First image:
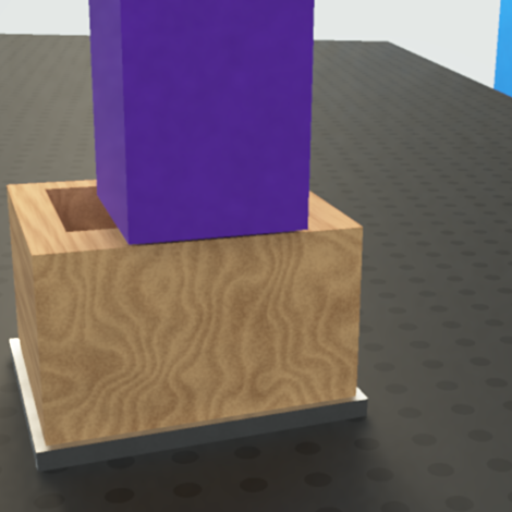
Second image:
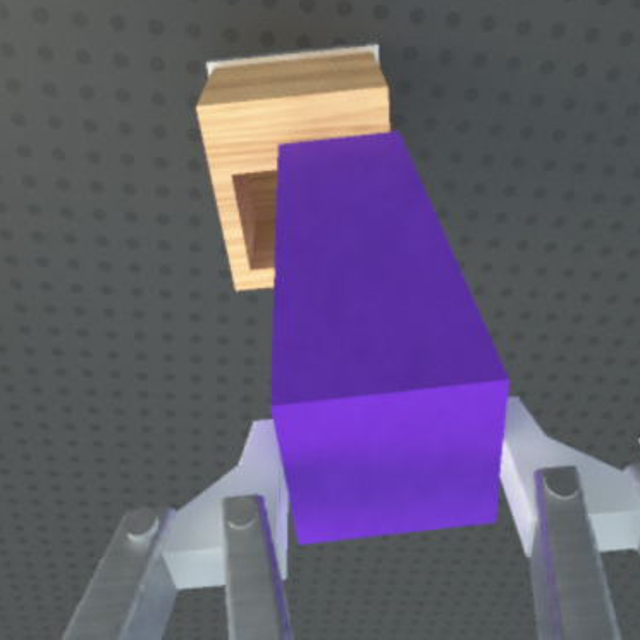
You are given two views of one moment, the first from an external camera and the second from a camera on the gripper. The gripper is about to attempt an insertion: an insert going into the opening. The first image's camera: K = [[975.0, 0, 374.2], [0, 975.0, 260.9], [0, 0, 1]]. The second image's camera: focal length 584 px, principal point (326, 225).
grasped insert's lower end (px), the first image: (198, 211)
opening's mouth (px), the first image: (139, 203)
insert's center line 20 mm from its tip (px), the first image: (197, 119)
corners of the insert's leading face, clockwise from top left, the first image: (97, 194), (254, 185), (308, 229), (128, 244)
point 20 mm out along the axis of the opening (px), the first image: (136, 115)
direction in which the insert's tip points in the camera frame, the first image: [-0.05, 0.94, 0.33]
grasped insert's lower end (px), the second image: (342, 191)
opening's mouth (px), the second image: (296, 219)
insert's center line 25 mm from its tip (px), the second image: (350, 232)
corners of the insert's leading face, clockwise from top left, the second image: (277, 144), (398, 130), (401, 233), (292, 245)
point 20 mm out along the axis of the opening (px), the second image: (296, 252)
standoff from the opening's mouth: 1.6 mm
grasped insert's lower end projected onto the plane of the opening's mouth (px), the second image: (342, 188)
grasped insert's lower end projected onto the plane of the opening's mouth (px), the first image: (198, 218)
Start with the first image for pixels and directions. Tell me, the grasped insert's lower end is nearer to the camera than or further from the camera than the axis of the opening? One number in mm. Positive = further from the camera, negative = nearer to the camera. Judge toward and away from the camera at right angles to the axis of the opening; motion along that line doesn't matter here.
-13.6
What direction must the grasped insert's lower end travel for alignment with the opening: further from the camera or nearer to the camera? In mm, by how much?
13.6 mm further
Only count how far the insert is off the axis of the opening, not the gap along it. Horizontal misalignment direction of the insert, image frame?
right
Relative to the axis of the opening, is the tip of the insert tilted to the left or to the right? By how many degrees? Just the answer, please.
0 deg
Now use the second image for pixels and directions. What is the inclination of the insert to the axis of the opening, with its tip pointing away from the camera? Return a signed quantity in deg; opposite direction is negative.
0
